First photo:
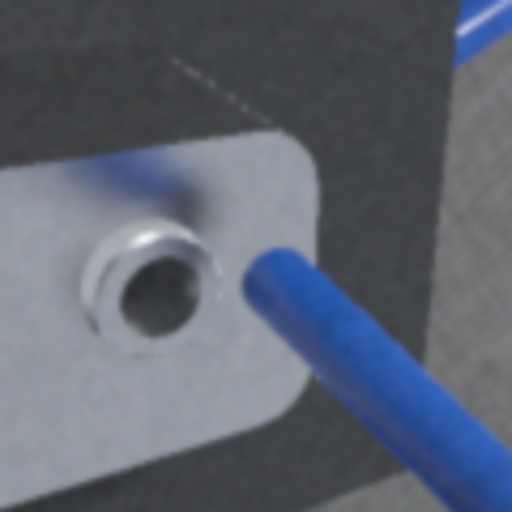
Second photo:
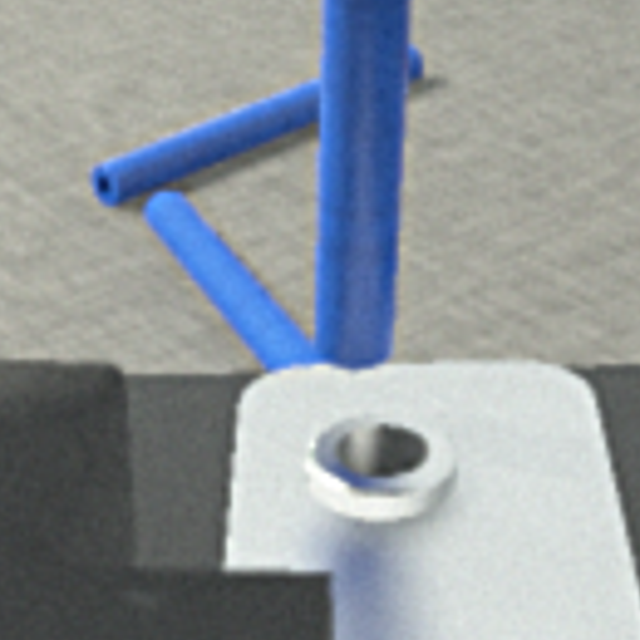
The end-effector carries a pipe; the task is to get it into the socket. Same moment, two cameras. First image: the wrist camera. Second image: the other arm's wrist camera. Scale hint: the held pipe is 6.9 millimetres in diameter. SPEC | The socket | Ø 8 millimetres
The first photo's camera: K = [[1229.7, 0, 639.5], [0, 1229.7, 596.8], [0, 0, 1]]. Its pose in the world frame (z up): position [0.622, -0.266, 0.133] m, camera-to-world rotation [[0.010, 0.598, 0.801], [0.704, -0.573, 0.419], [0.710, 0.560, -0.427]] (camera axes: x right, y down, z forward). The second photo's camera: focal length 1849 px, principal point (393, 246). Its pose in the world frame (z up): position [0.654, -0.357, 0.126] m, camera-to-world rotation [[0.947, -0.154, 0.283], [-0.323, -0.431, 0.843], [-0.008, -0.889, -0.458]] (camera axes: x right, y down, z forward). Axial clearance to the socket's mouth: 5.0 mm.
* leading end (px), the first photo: (275, 280)
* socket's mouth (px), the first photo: (161, 298)
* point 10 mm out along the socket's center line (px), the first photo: (225, 350)
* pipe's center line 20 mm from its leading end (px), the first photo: (399, 402)
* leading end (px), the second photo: (353, 347)
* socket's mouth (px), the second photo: (382, 450)
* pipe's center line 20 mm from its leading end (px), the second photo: (361, 142)
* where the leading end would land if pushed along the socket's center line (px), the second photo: (354, 397)
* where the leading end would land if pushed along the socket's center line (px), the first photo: (244, 256)
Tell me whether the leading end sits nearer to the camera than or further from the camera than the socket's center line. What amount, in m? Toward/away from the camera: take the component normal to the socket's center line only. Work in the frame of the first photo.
0.004 m further
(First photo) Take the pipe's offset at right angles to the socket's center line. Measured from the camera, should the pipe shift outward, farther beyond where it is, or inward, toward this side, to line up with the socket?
Inward
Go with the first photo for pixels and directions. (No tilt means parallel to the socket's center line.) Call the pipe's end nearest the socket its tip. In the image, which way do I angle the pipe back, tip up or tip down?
Tip down
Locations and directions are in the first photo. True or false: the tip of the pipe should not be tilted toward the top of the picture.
True
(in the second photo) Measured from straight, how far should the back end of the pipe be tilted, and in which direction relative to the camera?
4°, away from the camera
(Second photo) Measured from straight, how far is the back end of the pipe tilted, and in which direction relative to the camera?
4°, toward the camera
